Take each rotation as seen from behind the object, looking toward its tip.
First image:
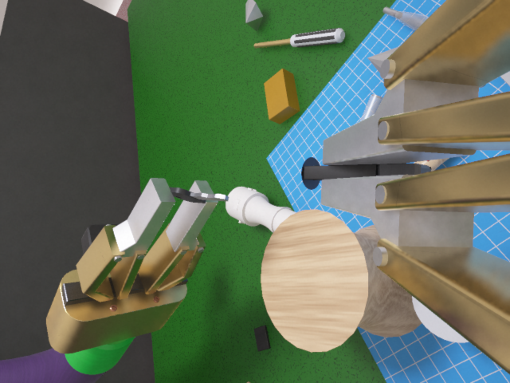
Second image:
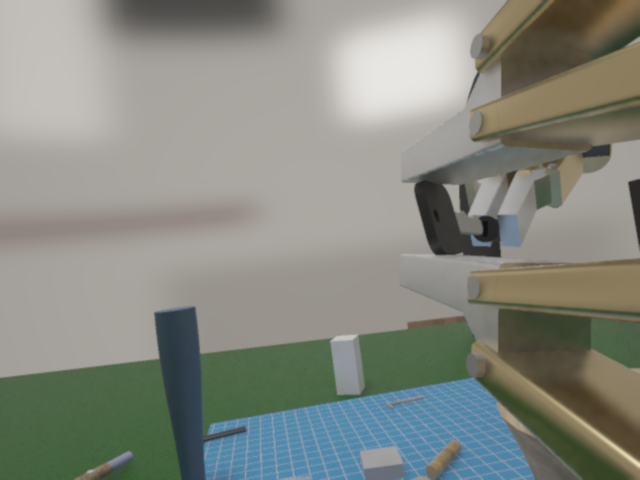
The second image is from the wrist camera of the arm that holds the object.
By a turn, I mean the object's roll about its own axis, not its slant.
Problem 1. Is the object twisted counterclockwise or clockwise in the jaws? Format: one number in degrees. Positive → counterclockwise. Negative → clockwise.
17
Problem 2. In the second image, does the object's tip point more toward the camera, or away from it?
Away
